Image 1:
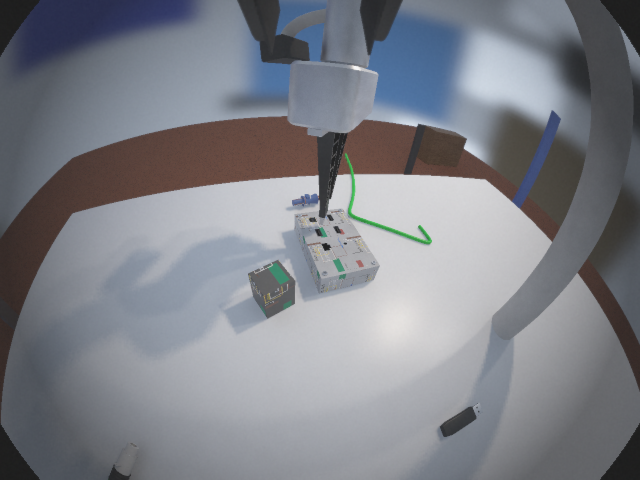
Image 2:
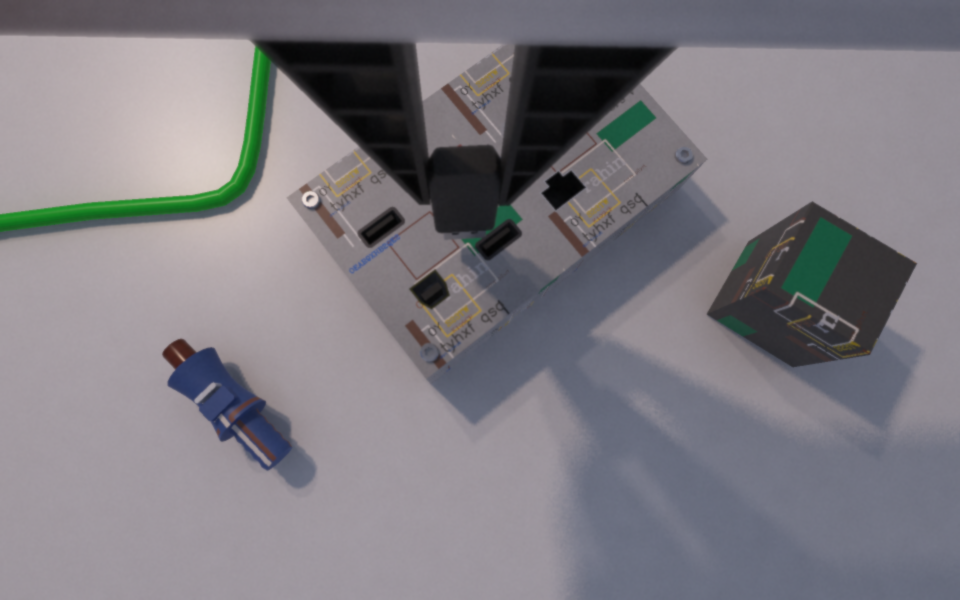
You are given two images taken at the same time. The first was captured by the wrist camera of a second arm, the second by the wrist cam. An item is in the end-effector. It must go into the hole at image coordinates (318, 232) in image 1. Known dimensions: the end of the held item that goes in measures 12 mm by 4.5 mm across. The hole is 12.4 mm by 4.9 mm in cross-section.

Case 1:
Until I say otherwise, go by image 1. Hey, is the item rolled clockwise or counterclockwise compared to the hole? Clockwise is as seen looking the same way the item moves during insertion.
Clockwise
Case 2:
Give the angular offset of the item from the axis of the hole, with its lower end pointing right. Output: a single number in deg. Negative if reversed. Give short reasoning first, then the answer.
Lower end at x=322, y=222
20 mm back along its center line: x=323, y=208
If it were straight, that would be at x=323, y=208
The difference has a component of 0.0 px right
At about 0.85 px/mm, that's 0.0 / 0.85 = 0.0 mm
Its rear end leans asin(0.0 / 20) = 0° that way
Answer: 0
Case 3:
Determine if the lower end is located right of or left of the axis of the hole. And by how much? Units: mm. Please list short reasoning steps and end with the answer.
Lower end at x=322, y=222, hole at x=318, y=232
Gap along the axis ≈ 9.0 mm
Pushed straight in, it lands at x=321, y=227
Its miss has a component of 2.0 px right
Scale that way ≈ 0.8 px/mm
Offset = 2.0 / 0.8 = 2.5 mm
Answer: Right, 2.5 mm
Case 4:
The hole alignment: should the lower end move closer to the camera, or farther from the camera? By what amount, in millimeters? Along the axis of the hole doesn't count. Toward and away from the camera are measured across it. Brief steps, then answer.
Image 1: lower end at x=322, y=222, hole at x=318, y=232
Image 2: lower end at x=464, y=231, hole at x=498, y=239
Let g be the gap along the axis, d the offset away from image 1's camera, and s the offset to the right in image 1
s ≈ 2.4 mm
In image 1 it looks 13.5 mm out along the axis: 0.76 g + 0.65 d = 13.5
In image 2 it looks -10.2 mm across the axis (right is positive): -0.9 d - 0.44 s = -10.2
Solving: g = 9.1 mm, d = 10.2 mm
Answer: Closer, 10.2 mm
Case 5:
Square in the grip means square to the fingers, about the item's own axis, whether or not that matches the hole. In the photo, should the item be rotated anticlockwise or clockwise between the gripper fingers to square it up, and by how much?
It should be rotated 4° clockwise between the fingers.
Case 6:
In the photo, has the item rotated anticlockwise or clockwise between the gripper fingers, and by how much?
It has rotated 4° anticlockwise between the fingers.
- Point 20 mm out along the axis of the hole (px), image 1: x=320, y=219
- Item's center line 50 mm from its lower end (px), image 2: x=464, y=162
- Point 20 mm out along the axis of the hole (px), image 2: x=502, y=219
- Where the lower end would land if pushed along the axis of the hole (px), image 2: x=464, y=240
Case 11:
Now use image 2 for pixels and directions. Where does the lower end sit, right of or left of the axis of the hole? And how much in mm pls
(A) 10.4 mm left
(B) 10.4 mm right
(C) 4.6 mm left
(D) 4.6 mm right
A
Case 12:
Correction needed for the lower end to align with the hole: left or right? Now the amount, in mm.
Right, 10.4 mm
